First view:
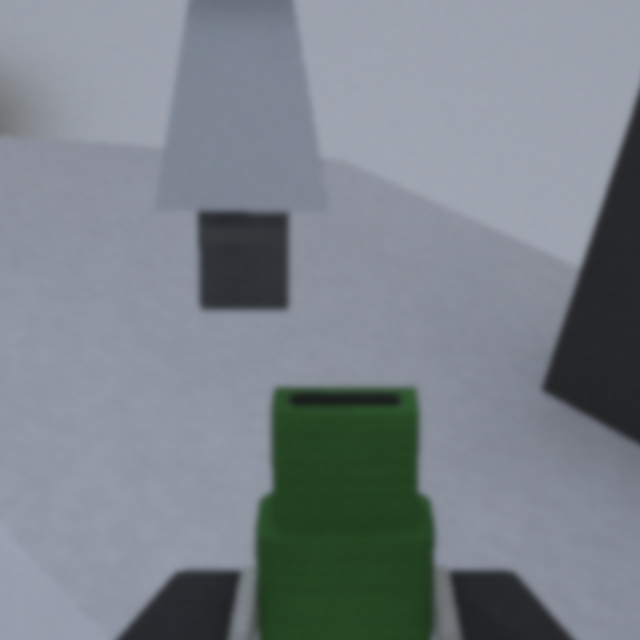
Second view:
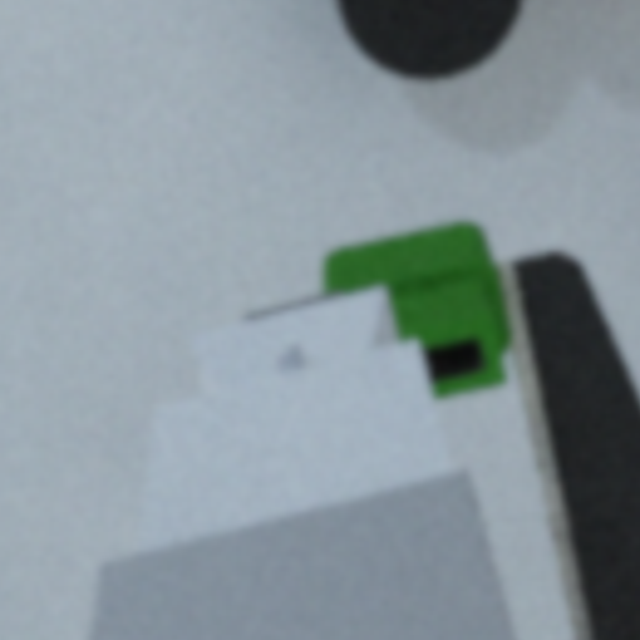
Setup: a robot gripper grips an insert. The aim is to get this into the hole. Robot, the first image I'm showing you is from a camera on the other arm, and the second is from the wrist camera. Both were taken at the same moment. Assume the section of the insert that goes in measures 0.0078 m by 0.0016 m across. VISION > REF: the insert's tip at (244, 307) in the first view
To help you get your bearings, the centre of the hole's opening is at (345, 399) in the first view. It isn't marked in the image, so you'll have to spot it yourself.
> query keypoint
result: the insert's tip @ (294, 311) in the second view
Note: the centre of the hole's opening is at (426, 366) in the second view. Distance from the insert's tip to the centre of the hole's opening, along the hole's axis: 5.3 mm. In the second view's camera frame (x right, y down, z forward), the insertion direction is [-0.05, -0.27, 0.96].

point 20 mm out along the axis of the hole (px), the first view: (345, 155)
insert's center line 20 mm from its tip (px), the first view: (242, 73)
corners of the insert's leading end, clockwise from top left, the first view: (200, 304), (289, 305), (289, 311), (199, 310)
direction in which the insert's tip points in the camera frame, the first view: [-0.02, 0.94, 0.33]
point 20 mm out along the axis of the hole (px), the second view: (445, 459)
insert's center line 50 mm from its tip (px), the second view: (320, 601)
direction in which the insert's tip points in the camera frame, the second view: [-0.07, -0.27, 0.96]
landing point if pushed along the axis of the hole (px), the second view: (294, 291)
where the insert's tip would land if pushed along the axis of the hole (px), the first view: (246, 364)
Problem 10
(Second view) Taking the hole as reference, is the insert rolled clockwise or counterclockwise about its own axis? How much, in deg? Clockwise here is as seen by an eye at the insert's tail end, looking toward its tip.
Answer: counterclockwise, 2°
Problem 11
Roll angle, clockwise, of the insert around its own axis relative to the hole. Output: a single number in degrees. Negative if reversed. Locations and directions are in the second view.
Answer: -2
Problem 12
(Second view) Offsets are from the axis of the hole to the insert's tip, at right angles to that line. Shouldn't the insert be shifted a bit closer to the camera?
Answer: No
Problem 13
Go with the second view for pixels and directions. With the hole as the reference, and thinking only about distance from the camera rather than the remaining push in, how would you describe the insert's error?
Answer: Closer to the camera than the target
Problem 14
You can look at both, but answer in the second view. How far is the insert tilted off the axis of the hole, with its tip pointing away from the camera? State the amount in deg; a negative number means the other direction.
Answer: -1
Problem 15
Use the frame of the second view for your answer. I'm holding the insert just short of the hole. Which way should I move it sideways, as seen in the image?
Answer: Right.
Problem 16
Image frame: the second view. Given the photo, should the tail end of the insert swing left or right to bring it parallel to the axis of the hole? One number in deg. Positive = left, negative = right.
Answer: 1
